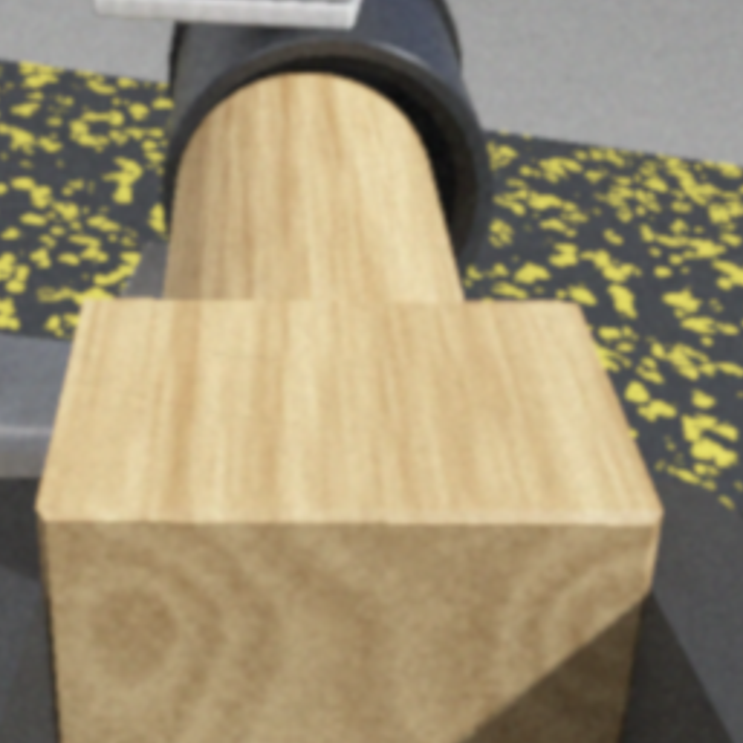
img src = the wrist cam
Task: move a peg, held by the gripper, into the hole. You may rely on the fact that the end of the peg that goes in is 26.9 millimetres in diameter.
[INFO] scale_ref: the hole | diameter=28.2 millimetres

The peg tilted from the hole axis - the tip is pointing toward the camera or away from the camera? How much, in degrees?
0 deg
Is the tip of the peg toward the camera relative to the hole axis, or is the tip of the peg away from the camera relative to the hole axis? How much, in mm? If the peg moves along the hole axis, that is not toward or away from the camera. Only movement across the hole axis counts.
Toward, 0.8 mm
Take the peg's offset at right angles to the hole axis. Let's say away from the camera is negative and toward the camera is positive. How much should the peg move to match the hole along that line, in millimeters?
-0.8 mm
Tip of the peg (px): (303, 196)
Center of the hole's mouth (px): (327, 200)
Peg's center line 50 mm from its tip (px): (320, 455)
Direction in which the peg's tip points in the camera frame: [0.00, -0.48, 0.88]
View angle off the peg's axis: 23 deg
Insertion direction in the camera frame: [0.00, -0.48, 0.88]
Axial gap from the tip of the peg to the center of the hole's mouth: 0.2 mm
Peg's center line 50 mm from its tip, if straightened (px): (320, 455)
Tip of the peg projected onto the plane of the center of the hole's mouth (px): (303, 195)
